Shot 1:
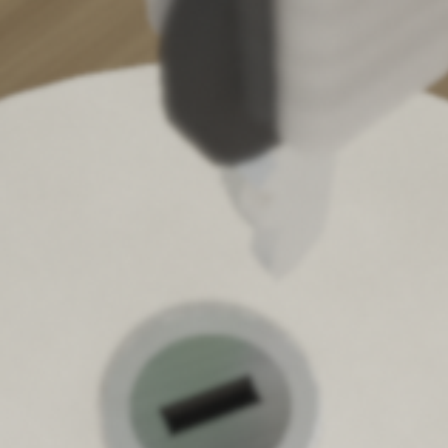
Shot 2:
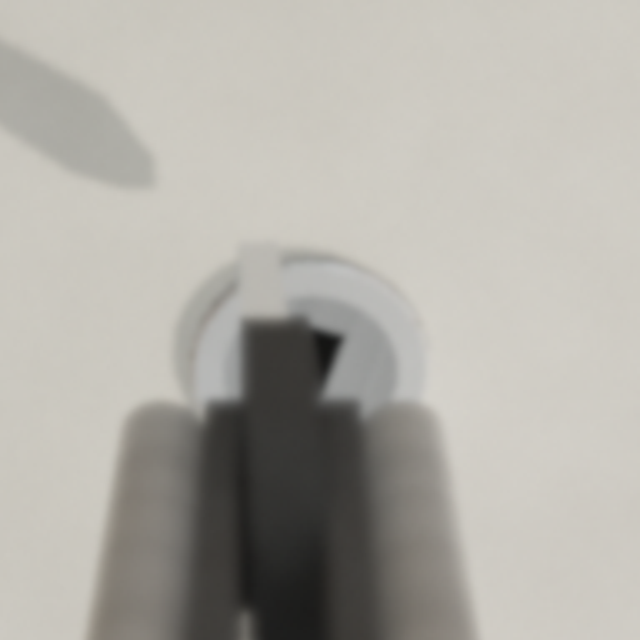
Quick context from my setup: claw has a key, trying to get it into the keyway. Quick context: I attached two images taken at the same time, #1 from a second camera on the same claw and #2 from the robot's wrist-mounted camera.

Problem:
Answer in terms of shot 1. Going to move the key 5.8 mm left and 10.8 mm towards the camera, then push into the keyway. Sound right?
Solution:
Not yet. Swing the key's tail end 2° away from the camera, pivoting on its tip. Turn it 18° clockwise, as seen from its tail end. Then make that move, and guide it straight in.
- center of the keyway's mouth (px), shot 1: [210, 405]
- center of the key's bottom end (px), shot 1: [277, 263]
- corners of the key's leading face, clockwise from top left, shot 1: [256, 261], [277, 245], [298, 266], [276, 282]
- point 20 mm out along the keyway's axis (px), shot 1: [204, 282]
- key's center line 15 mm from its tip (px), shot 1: [286, 163]
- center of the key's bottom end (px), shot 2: [256, 276]
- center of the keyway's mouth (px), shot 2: [311, 375]
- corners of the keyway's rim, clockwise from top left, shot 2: [310, 324], [347, 335], [311, 424], [276, 414]
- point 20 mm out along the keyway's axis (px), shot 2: [320, 510]
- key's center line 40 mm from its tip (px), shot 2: [288, 609]
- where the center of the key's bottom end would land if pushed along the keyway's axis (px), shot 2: [256, 245]
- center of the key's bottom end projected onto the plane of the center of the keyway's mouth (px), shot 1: [275, 298]

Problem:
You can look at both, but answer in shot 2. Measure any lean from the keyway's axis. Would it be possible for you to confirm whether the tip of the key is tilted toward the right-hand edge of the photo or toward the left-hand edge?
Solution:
It is tilted toward the left-hand edge.
